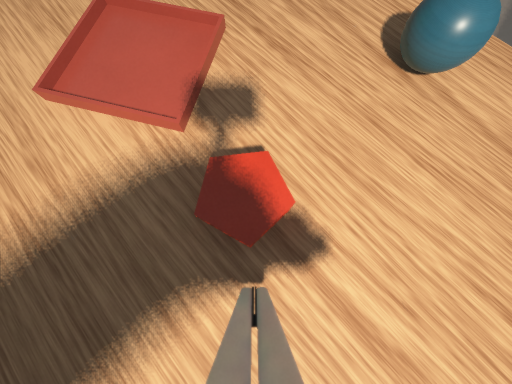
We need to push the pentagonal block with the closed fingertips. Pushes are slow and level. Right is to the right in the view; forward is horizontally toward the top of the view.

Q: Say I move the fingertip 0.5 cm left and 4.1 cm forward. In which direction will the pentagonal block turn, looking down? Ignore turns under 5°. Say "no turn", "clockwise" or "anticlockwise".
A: no turn
